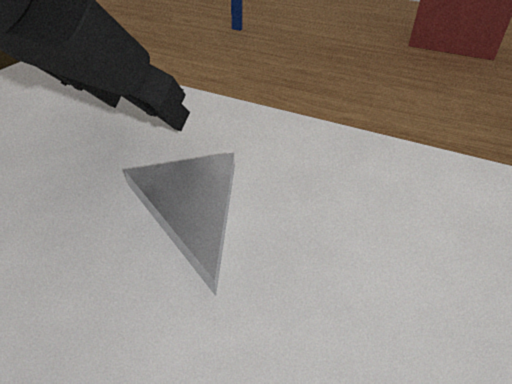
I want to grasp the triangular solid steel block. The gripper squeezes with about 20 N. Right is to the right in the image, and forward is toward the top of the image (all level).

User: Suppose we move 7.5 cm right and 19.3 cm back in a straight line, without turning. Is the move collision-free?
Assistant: No
